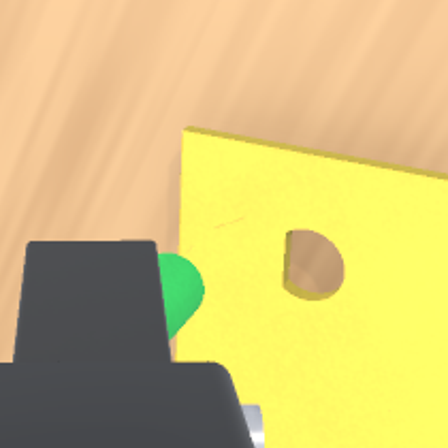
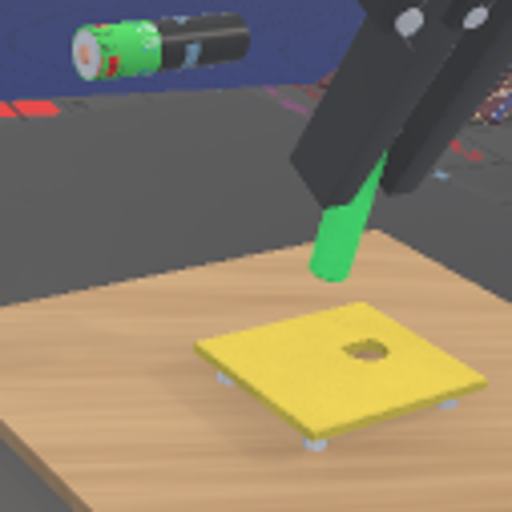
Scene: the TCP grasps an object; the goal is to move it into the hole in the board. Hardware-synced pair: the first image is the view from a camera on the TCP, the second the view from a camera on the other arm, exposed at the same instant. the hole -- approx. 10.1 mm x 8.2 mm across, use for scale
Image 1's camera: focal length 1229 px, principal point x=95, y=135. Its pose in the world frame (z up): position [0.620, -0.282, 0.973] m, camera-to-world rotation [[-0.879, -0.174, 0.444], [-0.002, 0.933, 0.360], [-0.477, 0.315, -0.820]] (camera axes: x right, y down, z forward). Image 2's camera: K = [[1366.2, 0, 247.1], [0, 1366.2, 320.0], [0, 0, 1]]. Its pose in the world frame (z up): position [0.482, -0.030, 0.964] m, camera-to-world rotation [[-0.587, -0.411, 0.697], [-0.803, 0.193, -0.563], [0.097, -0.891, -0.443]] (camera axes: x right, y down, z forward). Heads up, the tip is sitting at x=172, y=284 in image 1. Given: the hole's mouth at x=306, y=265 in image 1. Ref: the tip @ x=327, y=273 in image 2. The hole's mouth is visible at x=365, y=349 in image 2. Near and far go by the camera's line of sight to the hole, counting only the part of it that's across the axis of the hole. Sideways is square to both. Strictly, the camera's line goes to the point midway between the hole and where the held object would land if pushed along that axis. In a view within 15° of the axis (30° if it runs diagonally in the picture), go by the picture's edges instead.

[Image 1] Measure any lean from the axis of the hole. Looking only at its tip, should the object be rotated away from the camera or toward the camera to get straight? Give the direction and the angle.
Toward the camera, 8°

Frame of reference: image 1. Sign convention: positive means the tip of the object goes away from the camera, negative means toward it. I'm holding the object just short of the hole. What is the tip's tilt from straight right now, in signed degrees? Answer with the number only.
8

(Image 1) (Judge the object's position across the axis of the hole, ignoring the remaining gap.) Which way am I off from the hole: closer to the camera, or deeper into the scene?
Deeper into the scene.

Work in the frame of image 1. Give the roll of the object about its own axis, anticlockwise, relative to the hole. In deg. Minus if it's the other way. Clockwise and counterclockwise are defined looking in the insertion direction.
0

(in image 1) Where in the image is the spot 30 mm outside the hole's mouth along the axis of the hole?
x=214, y=375

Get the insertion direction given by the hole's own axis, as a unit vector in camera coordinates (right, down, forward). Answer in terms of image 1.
[0.48, -0.32, 0.82]

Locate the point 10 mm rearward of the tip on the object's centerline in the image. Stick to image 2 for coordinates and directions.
x=340, y=231

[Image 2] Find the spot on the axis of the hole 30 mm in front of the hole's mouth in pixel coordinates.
x=385, y=216

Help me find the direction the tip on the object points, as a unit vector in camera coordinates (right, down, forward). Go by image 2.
[-0.24, 0.86, 0.44]

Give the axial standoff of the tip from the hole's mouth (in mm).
11.7 mm

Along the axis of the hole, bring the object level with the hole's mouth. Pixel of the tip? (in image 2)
x=320, y=322

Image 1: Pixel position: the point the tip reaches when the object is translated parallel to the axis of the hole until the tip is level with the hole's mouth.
x=209, y=248

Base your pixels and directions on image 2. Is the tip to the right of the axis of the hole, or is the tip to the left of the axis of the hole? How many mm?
Left, 10.1 mm
